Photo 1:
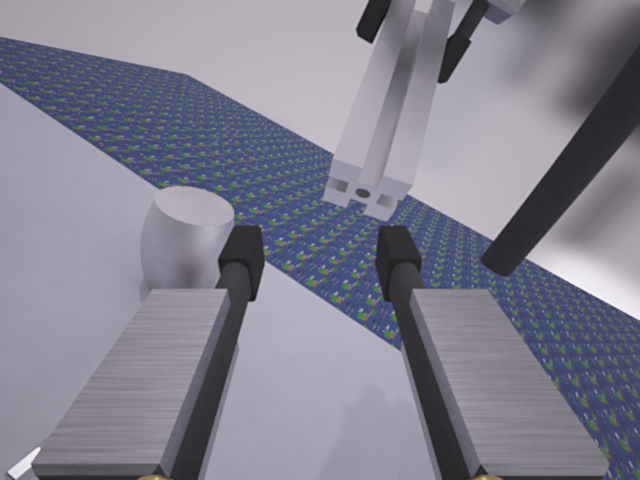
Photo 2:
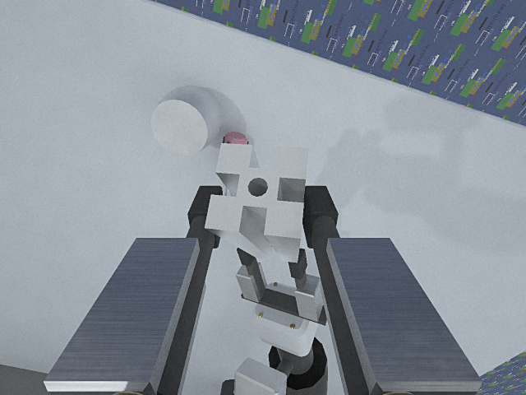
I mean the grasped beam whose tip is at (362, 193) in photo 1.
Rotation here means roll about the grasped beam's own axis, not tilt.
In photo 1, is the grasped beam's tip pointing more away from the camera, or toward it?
toward

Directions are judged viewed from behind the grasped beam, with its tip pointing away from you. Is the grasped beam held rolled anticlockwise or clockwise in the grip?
clockwise

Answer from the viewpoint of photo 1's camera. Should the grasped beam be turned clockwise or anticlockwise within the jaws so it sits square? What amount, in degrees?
clockwise, 7°
